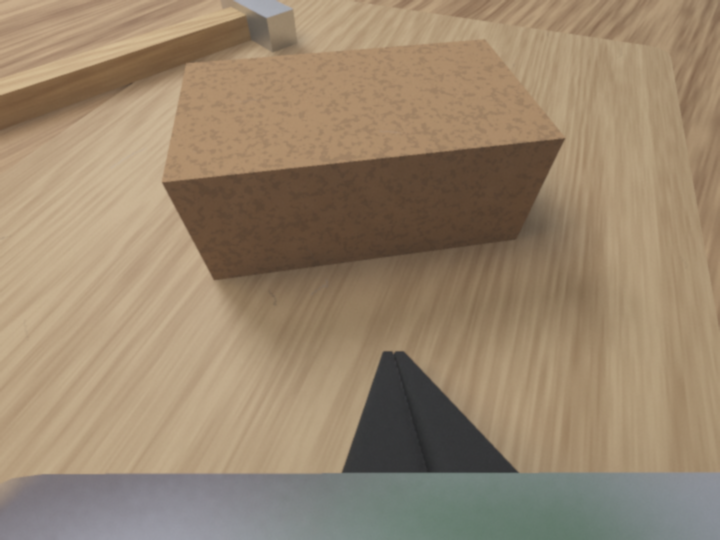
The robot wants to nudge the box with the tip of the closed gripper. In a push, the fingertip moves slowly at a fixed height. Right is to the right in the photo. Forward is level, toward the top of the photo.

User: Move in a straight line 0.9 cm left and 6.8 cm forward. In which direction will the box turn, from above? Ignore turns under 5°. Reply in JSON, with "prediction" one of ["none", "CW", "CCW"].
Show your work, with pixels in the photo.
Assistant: The push goes from (393, 366) to (363, 210).
In the photo, it goes mostly up.
The center of mass is at (355, 154). Projected to the push's height, it's at (356, 187).
The push's line passes through the center of mass.
Pushing up, through the center of mass, slides it with almost no turn.
Answer: {"prediction": "none"}
